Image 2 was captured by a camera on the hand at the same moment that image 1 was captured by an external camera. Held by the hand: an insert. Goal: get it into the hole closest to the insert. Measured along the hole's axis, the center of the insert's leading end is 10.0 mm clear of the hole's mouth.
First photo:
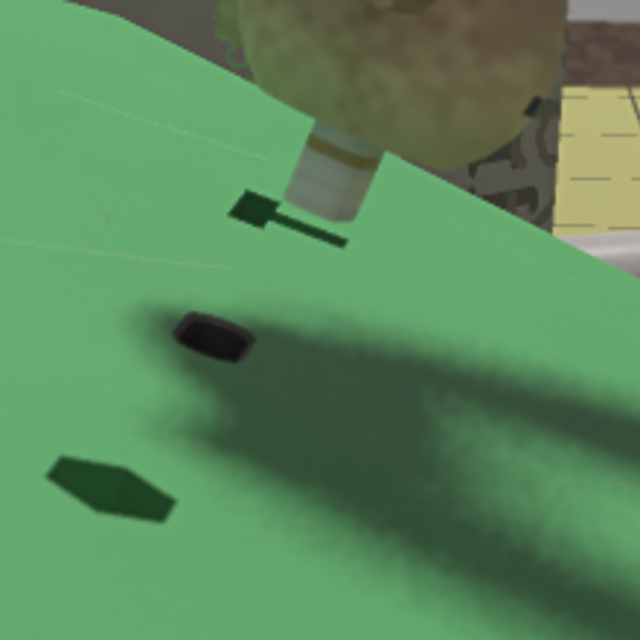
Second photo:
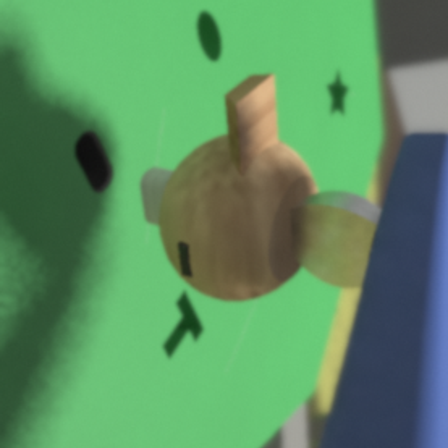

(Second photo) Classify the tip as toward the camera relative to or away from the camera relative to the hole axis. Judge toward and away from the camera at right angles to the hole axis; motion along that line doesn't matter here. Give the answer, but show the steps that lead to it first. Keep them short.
The second photo: tip at (150, 194), hole at (94, 161)
The first photo: tip at (318, 210), hole at (214, 337)
Let g be the gap along the axis, d the offset away from the second photo's camera, and s the offset downward in the second photo
s ≈ 4.0 mm
In the second photo it looks 6.9 mm out along the axis: 0.78 g + 0.63 d - 0.01 s = 6.9
In the first photo it looks 3.7 mm across the axis (right is positive): -0.7 d + 0.71 s = 3.7
Solving: g = 9.9 mm, d = -1.2 mm
So: Toward
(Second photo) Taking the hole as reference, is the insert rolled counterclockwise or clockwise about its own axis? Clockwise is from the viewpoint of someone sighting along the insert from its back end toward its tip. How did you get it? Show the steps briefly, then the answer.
Across its tip, its midline runs from (147, 168) to (154, 220)
Matched to the hole, that would run from (144, 171) to (157, 217)
So it's rolled about 10° clockwise
So: Clockwise
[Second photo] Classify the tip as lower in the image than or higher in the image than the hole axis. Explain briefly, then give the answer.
Tip at (150, 194), hole at (94, 161)
Gap along the axis ≈ 10.0 mm
Pushed straight in, it lands at (86, 191)
Its miss has a component of 29.9 px down in the image
Scale that way ≈ 7.47 px/mm
Offset = 29.9 / 7.47 = 4.0 mm
So: Lower
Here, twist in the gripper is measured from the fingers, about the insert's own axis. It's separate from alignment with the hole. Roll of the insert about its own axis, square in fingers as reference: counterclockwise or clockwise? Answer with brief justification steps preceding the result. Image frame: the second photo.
Across its tip, its midline runs from (147, 168) to (154, 220)
Square in the fingers, that would run from (142, 173) to (158, 215)
So it's rolled about 15° clockwise
So: Clockwise
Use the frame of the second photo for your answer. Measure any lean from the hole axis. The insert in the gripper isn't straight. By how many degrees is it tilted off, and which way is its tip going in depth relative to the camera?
4°, tip toward the camera
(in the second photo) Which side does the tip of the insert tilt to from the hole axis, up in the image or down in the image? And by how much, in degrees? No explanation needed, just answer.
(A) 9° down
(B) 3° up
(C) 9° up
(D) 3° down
C
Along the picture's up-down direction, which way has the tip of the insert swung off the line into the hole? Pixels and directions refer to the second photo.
Upward
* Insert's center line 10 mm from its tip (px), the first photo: (380, 67)
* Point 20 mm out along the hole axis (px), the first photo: (315, 53)
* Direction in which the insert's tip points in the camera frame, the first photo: [-0.38, 0.87, 0.31]
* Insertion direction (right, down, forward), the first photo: [-0.31, 0.83, 0.46]
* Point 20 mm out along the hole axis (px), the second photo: (225, 167)
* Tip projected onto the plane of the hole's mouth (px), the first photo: (268, 346)
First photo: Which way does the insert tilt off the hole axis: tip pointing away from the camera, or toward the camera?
Toward
